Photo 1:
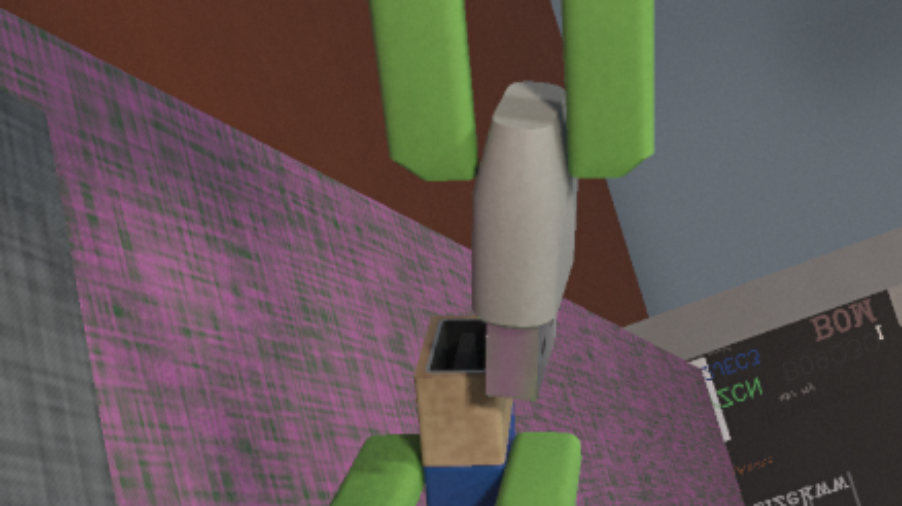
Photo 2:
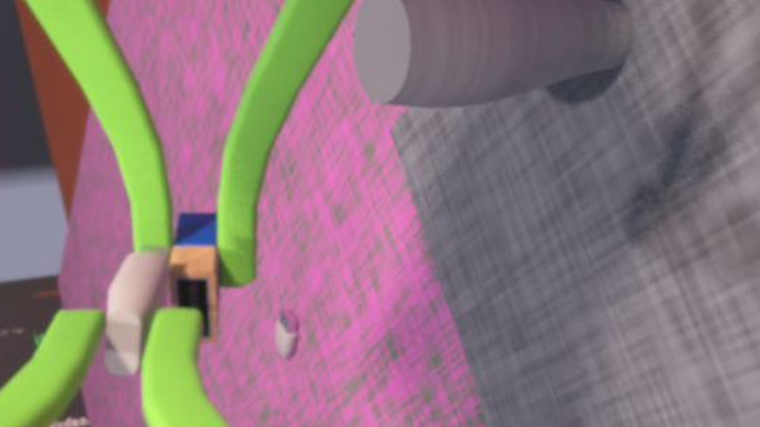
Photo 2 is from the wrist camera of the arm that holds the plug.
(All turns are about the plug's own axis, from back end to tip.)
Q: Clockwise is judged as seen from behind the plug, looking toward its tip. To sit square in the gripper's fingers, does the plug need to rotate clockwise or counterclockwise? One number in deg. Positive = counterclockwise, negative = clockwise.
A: +7
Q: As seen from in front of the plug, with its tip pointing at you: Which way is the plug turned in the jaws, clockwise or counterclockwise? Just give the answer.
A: Counterclockwise
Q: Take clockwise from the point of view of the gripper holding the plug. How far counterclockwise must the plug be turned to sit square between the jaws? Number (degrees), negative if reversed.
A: +7
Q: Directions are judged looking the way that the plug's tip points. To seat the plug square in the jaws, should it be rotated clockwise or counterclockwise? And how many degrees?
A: Counterclockwise, 7 deg
